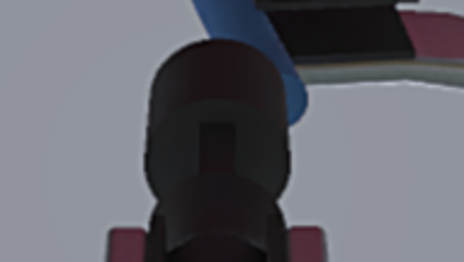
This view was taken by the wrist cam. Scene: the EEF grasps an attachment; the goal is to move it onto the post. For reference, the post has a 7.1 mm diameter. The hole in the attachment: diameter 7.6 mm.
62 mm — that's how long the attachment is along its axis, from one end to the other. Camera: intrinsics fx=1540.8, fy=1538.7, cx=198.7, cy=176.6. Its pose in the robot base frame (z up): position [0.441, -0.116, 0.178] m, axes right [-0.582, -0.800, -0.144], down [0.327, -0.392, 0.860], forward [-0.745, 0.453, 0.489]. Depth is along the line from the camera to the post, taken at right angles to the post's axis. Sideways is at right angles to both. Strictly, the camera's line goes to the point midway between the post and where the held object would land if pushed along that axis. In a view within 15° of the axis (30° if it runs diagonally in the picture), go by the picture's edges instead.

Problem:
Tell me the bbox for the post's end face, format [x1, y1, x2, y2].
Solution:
[245, 74, 308, 132]

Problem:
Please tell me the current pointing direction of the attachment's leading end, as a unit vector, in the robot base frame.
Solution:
[-0.82, 0.58, -0.01]

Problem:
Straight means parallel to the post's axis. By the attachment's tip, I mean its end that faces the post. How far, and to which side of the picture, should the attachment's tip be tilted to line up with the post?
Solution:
11° to the left

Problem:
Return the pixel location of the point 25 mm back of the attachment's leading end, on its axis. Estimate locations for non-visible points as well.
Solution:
(217, 226)

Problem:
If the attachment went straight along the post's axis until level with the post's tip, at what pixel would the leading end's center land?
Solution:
(211, 85)

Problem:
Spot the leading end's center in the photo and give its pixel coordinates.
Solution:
(217, 99)

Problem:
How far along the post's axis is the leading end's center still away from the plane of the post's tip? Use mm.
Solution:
2.9 mm

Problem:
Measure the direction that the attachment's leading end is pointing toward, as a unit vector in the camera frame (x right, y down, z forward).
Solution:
[0.01, -0.50, 0.87]

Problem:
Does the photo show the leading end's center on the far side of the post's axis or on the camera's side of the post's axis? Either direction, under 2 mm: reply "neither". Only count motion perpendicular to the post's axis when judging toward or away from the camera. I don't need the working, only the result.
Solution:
camera's side

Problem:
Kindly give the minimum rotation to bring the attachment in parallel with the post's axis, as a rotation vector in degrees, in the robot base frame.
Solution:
[0, -1, -13]

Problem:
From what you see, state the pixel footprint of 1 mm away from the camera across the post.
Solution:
7.9

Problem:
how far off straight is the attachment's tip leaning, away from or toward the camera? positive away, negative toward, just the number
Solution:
+8°

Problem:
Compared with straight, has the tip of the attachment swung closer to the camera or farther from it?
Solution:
farther

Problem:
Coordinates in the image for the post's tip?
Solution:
(277, 103)
